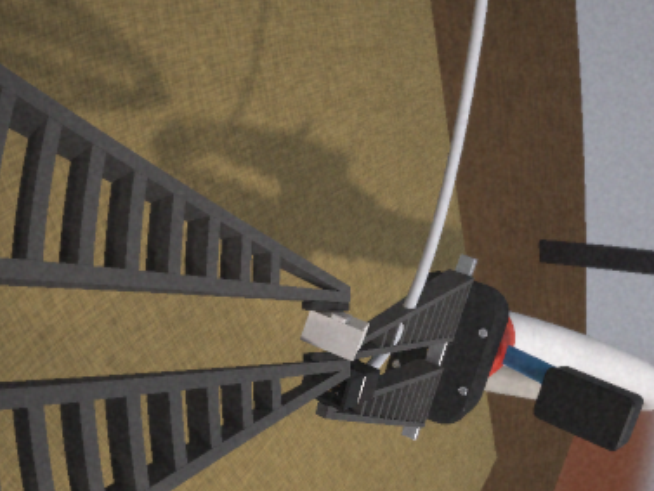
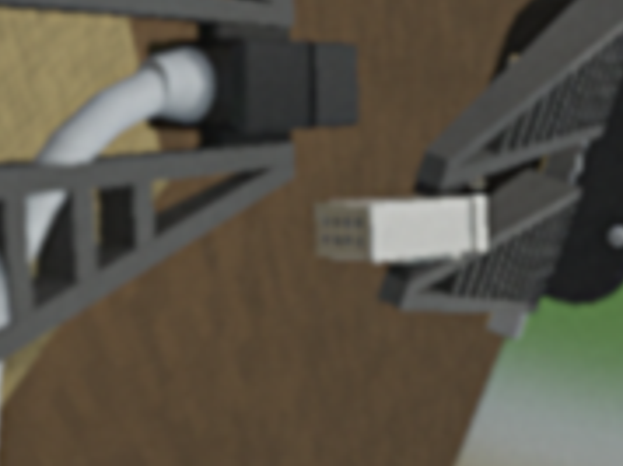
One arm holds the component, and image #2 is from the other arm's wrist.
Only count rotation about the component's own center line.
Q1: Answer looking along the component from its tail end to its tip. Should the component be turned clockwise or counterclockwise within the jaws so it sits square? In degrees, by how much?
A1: counterclockwise, 22 degrees

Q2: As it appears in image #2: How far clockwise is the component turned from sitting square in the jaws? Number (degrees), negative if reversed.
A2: -22

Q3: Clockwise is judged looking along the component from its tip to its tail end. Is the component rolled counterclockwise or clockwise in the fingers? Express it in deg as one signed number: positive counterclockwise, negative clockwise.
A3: 22
